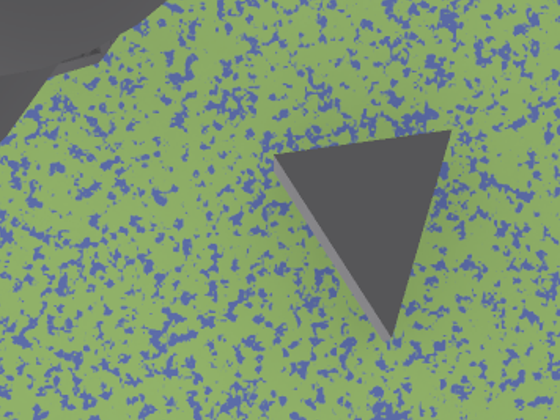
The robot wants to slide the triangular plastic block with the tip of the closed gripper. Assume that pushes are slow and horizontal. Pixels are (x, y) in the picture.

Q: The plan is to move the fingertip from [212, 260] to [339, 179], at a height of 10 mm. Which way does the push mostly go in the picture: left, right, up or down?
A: right

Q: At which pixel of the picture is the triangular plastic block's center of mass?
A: [368, 213]

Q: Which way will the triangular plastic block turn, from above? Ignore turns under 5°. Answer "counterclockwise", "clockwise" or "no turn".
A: clockwise
